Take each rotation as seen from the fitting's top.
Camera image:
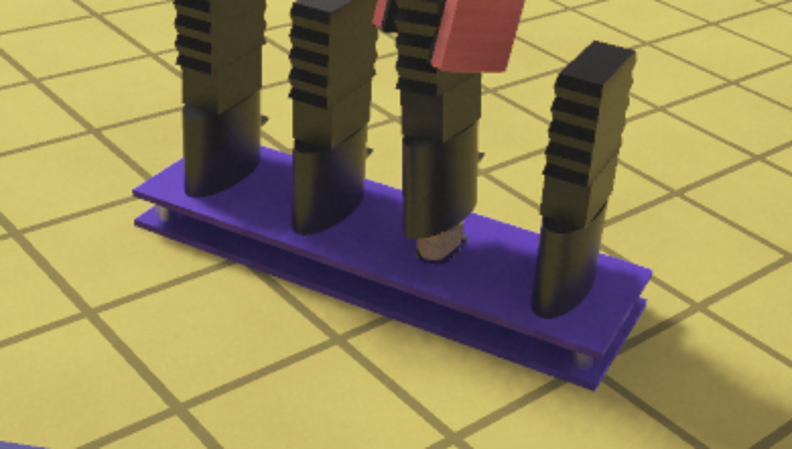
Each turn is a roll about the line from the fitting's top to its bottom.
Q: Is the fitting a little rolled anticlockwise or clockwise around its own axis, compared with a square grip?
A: Anticlockwise
